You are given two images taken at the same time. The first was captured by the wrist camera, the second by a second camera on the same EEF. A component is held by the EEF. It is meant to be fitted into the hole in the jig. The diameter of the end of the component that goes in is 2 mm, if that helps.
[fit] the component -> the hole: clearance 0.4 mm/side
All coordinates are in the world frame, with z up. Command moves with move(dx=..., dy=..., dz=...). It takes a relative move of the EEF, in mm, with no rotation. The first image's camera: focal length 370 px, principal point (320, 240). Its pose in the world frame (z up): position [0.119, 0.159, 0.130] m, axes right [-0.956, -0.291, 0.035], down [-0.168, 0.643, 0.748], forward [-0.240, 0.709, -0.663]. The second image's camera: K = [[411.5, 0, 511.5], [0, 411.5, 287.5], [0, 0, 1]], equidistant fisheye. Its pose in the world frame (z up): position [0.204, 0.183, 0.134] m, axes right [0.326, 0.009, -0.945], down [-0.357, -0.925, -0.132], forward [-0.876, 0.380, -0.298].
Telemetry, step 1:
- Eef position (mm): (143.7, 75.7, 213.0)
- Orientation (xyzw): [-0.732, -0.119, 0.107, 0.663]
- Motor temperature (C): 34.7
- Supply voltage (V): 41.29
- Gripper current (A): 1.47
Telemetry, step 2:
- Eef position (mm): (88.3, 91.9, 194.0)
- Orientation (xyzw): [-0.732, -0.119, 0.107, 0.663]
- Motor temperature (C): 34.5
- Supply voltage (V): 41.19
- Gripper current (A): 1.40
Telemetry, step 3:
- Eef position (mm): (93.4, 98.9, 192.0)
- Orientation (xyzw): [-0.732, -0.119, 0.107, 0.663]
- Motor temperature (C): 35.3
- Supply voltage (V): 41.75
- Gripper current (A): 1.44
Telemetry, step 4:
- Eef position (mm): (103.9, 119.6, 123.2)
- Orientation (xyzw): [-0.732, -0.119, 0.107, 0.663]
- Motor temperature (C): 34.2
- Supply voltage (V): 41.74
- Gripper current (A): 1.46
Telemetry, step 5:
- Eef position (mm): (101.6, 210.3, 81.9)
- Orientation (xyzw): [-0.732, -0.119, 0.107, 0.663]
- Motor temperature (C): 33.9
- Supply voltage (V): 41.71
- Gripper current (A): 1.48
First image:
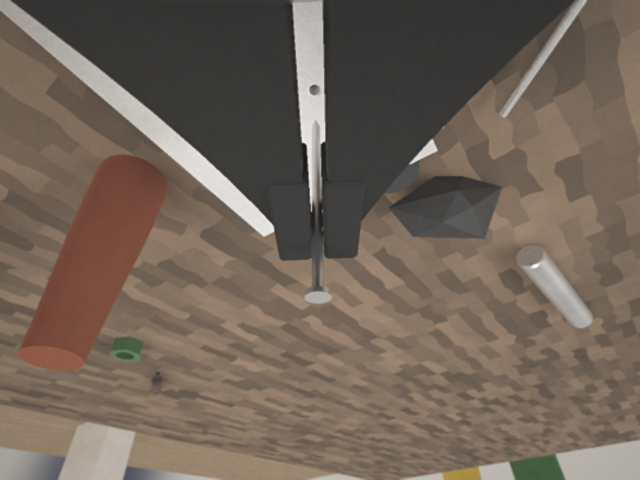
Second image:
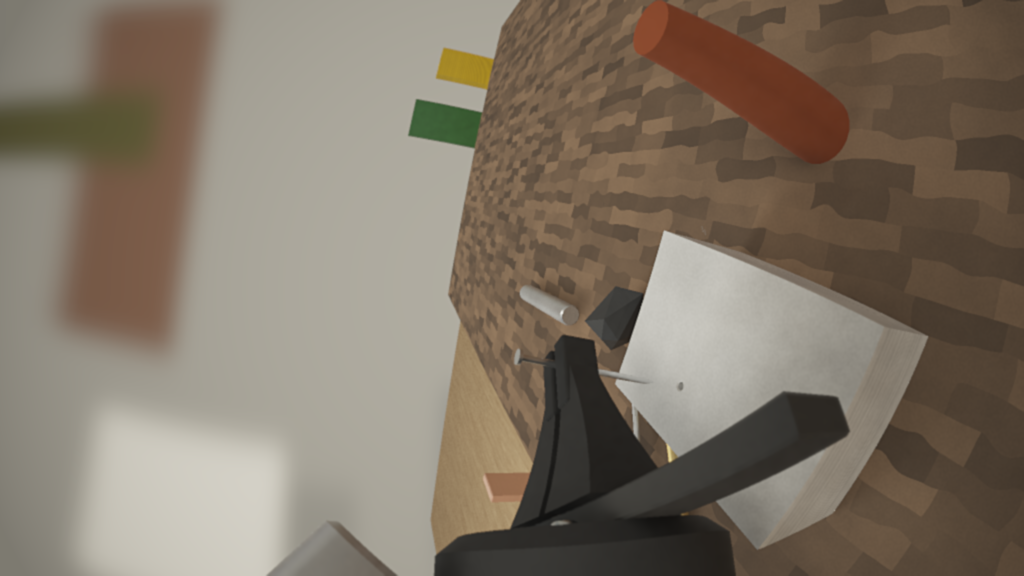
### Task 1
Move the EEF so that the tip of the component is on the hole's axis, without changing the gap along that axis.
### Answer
move(dx=0.4, dy=-1.2, dz=0.0)

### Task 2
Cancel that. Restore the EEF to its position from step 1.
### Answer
move(dx=42.1, dy=-134.6, dz=131.1)
